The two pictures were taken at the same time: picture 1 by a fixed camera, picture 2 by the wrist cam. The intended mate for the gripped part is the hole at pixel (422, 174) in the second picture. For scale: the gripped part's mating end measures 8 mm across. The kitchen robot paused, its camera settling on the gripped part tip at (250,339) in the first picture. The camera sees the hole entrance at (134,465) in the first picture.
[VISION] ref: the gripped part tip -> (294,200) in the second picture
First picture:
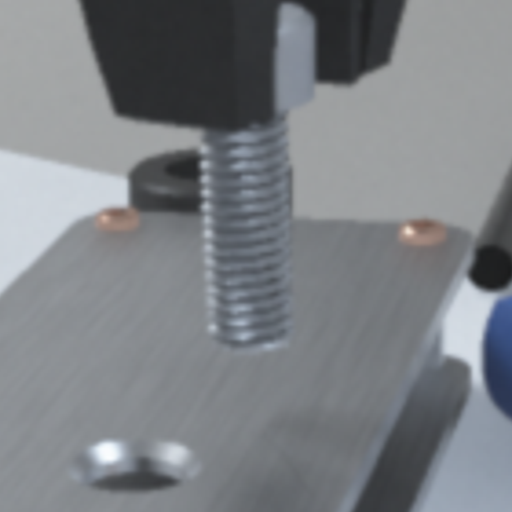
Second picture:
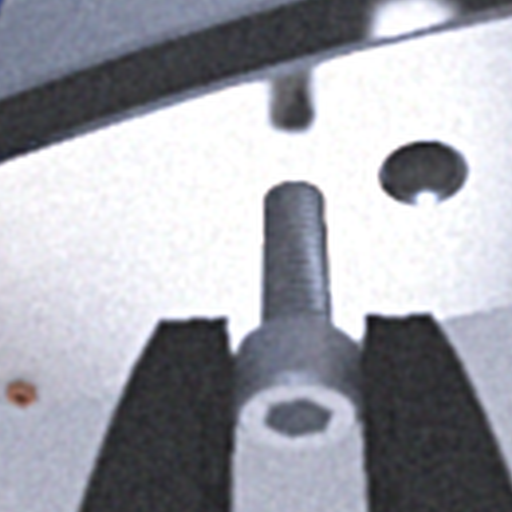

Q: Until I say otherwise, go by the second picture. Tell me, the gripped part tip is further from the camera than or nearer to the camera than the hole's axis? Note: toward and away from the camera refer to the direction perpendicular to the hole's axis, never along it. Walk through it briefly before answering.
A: The second picture: tip at (294,200), hole at (422,174)
The first picture: tip at (250,339), hole at (134,465)
Let g be the gap along the axis, d the offset away from the second picture's camera, and s the offset to the right in the second picture
s ≈ -15.2 mm
In the second picture it looks 0.7 mm out along the axis: 0.66 g + 0.74 d + 0.07 s = 0.7
In the first picture it looks 11.0 mm across the axis (right is positive): -0.87 d - 0.49 s = 11.0
Solving: g = 7.3 mm, d = -4.1 mm
Final answer: nearer

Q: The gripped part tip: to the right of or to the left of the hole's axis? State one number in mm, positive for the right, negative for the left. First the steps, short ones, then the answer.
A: Tip at (294,200), hole at (422,174)
Gap along the axis ≈ 7.3 mm
Pushed straight in, it lands at (293,159)
Its miss has a component of 127.3 px to the left
Scale that way ≈ 8.38 px/mm
Offset = 127.3 / 8.38 = 15.2 mm
Final answer: -15.2

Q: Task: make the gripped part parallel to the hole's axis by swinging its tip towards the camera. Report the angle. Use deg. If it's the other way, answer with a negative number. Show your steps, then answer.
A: Tip at (294,200)
20 mm back along its center line: (296,337)
If it were straight, that would be at (296,336)
The difference has a component of 1.7 px further from the camera
At about 6.43 px/mm, that's 1.7 / 6.43 = 0.3 mm
Its rear end leans asin(0.3 / 20) = 1° that way, so its tip points nearer to the camera
Final answer: -1
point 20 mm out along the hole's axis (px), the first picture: (125,248)
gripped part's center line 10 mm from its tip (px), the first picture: (247,233)
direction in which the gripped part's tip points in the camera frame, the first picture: [0.08, 0.94, 0.34]
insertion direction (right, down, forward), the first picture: [0.07, 0.94, 0.35]
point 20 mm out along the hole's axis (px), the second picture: (440,296)
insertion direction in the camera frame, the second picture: [-0.03, -0.81, 0.59]
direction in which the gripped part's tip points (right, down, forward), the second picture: [-0.02, -0.81, 0.58]
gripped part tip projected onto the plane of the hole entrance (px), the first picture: (252,413)
